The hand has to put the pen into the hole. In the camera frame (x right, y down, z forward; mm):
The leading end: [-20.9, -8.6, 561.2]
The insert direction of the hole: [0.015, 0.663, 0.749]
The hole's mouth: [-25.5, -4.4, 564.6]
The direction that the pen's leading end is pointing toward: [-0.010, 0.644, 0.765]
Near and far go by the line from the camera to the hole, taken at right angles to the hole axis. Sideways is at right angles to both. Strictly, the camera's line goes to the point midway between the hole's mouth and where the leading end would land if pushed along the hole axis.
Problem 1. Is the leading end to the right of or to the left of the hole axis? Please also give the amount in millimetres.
5 mm right
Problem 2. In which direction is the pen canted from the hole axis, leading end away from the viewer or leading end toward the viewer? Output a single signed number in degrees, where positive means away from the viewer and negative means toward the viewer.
1.6
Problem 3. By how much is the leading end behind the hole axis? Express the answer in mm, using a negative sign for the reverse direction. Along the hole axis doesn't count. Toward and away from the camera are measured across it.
0
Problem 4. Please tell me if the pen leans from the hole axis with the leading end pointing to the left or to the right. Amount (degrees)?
1.3° left
